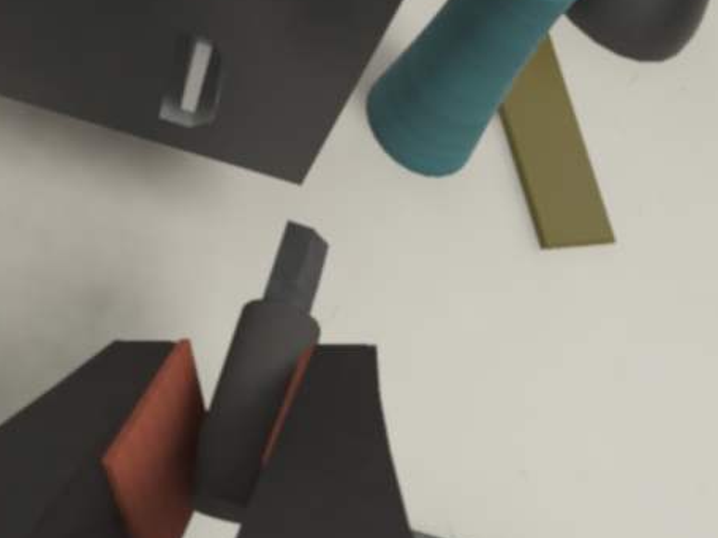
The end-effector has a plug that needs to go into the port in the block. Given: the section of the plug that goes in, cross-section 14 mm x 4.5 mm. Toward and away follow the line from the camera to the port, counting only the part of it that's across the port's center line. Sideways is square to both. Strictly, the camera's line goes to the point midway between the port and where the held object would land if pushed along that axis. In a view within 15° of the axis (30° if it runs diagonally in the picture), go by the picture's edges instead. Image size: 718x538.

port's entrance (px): (194, 85)
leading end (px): (304, 257)
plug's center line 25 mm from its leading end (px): (234, 479)
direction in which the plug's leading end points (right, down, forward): [0.19, -0.93, 0.32]
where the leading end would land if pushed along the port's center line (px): (317, 129)
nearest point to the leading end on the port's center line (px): (172, 222)
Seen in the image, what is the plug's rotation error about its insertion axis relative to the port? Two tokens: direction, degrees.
anticlockwise 11
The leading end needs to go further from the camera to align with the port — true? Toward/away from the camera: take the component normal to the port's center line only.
no
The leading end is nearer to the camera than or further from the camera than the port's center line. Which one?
further
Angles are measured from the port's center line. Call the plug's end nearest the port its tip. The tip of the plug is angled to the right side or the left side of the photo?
It is angled to the right side.
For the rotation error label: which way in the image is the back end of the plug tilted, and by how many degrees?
Left, 10°
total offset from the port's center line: 13.3 mm
